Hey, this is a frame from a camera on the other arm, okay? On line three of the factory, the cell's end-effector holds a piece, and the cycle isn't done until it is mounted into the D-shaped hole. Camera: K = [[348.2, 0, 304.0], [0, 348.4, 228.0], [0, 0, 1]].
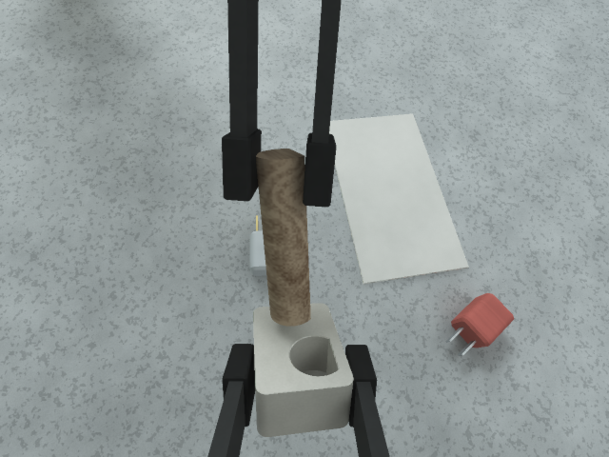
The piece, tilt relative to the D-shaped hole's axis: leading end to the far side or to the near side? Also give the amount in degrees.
0°
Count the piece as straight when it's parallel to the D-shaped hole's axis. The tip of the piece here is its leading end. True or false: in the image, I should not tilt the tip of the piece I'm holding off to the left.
False
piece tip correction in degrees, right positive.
-4
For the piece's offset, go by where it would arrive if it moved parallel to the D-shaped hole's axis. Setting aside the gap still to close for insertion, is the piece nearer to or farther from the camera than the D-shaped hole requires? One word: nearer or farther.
farther
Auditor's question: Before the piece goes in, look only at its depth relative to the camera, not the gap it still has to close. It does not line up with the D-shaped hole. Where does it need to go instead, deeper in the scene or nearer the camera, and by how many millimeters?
Nearer the camera, 14 mm
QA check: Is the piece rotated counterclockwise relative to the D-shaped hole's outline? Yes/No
Yes
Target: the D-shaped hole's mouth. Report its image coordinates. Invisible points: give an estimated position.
(316, 354)
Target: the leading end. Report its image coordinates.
(292, 311)
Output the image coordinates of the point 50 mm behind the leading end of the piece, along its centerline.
(284, 181)
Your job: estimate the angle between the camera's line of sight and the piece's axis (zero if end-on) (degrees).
53°
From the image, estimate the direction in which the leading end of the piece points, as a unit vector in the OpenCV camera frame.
[0.04, 0.92, 0.40]
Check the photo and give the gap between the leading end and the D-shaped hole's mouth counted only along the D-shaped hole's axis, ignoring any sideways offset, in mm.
7 mm
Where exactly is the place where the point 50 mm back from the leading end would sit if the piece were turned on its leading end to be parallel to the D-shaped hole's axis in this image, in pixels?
(294, 181)
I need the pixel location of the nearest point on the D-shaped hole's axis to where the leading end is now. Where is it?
(317, 338)
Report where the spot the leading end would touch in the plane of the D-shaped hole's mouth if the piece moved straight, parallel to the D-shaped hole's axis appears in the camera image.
(292, 327)
